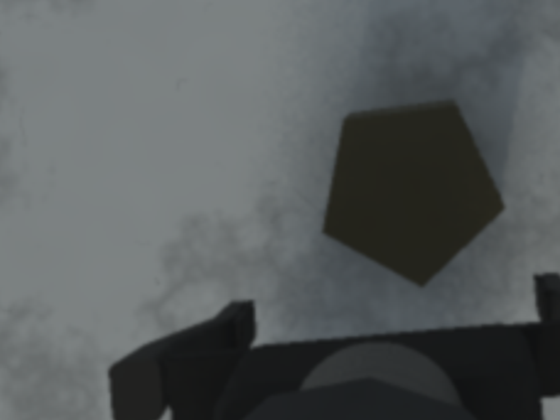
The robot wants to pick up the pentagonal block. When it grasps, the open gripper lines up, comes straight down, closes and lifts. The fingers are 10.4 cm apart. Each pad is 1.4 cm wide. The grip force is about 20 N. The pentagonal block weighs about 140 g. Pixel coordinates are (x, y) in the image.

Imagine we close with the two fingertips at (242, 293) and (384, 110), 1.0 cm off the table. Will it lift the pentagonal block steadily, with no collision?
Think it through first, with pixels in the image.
Way in: a finger hits the pentagonal block at (382, 114).
Answer: No.
